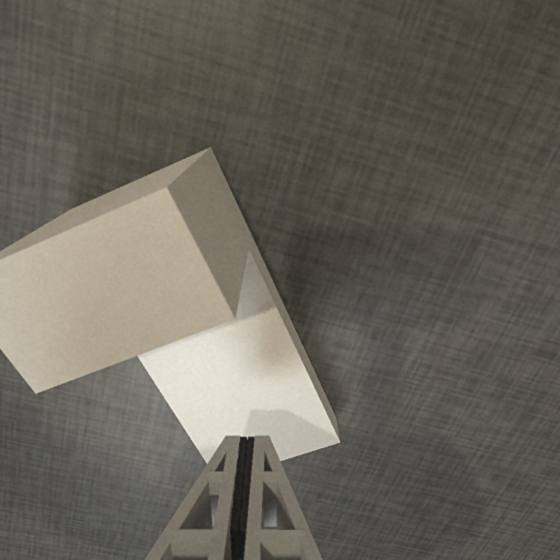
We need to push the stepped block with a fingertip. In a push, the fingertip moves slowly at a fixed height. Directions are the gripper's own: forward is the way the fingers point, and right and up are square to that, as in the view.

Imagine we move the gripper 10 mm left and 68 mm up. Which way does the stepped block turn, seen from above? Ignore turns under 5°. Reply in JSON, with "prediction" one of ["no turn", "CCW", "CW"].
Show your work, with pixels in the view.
The push goes from [248, 451] to [202, 251].
In the view, it goes mostly up.
The center of mass is at [181, 306]. Projected to the push's height, it's at [166, 339].
The push's line passes right of the center of mass.
Pushing up, right of the center of mass, turns it counterclockwise.
Answer: {"prediction": "CCW"}
